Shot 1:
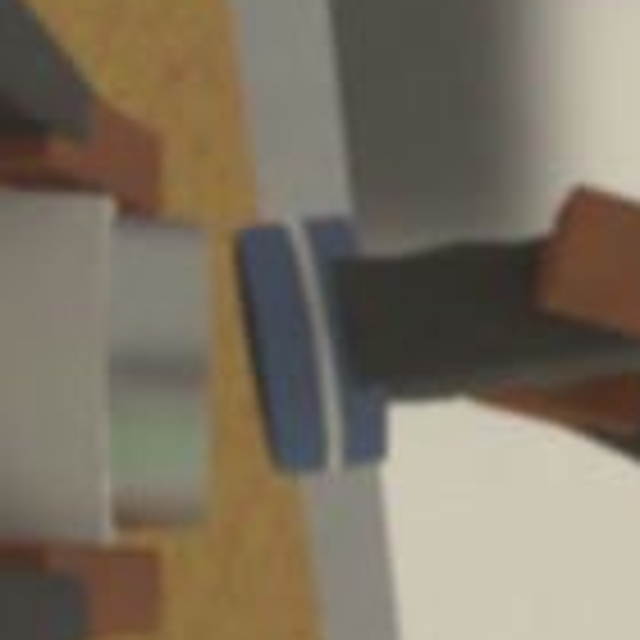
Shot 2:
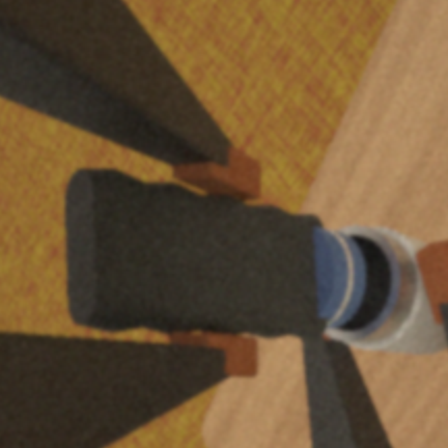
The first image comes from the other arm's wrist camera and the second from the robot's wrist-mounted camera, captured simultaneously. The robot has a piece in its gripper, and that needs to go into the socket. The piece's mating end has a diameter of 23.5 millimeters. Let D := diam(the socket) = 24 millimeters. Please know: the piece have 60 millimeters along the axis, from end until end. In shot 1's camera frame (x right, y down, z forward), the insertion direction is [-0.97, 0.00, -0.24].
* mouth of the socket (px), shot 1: (206, 377)
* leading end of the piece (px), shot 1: (254, 355)
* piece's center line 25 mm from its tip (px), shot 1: (512, 318)
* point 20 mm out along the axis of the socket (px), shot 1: (421, 385)
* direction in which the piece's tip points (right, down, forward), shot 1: [-0.96, 0.18, -0.22]
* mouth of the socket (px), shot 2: (350, 283)
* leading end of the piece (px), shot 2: (332, 280)
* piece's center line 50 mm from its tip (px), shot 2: (132, 253)
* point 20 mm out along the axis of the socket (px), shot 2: (297, 270)
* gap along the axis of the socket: 4 mm
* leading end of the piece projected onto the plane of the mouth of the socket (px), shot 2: (342, 282)
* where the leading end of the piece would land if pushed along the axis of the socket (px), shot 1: (206, 353)
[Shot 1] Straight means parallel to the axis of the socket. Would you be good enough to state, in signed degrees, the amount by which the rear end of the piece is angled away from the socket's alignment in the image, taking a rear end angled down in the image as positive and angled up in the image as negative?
-10.4°
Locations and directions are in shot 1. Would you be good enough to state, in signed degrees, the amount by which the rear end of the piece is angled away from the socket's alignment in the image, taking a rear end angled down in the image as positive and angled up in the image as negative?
-10.4°
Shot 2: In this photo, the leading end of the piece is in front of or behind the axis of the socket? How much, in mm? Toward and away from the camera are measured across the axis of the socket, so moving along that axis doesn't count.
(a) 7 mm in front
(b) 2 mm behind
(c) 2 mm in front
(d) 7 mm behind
b
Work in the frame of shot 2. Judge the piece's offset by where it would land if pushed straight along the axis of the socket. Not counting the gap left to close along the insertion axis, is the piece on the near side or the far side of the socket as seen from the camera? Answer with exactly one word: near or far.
far
